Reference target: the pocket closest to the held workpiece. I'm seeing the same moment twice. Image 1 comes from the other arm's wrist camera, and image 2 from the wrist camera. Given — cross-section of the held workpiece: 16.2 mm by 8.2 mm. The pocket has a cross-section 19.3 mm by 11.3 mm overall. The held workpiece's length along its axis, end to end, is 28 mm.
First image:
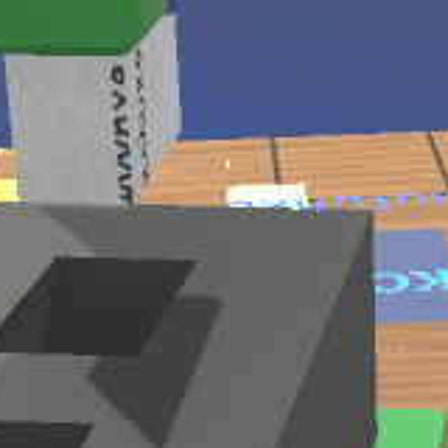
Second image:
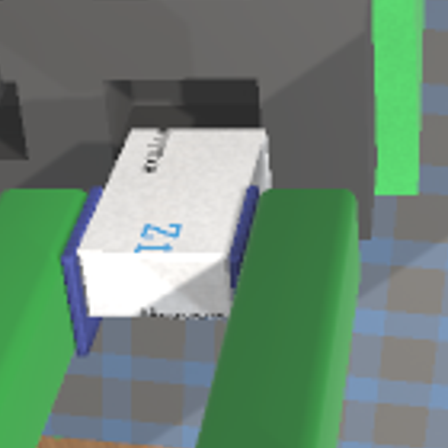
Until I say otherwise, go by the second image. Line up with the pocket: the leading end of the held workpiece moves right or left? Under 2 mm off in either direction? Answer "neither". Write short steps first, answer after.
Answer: Tip at [202, 157], pocket at [183, 119]
Gap along the axis ≈ 9.1 mm
Pushed straight in, it lands at [212, 122]
Its miss has a component of 27.8 px right
Scale that way ≈ 8.04 px/mm
Offset = 27.8 / 8.04 = 3.5 mm
Final answer: Left
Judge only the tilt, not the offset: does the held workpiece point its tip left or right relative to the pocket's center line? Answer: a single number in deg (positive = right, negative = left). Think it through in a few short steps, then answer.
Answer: Tip at [202, 157]
20 mm back along its center line: [170, 247]
If it were straight, that would be at [178, 247]
The difference has a component of 7.2 px left
At about 9.19 px/mm, that's 7.2 / 9.19 = 0.8 mm
Its back end leans asin(0.8 / 20) = 2° that way, so its tip points right
Final answer: 2
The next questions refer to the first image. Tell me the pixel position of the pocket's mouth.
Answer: [94, 303]
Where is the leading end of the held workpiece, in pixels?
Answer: [104, 171]
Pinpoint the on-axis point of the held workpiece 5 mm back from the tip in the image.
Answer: [99, 107]
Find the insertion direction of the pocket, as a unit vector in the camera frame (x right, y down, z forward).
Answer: [0.00, 0.95, 0.32]
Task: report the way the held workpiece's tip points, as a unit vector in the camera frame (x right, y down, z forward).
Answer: [0.00, 0.93, 0.36]
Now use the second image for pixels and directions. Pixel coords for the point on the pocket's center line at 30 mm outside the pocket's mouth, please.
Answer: [144, 248]
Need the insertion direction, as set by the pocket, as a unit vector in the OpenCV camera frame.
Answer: [0.07, -0.50, 0.86]
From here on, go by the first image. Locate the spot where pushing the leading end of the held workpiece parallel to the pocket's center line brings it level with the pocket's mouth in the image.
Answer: [111, 286]
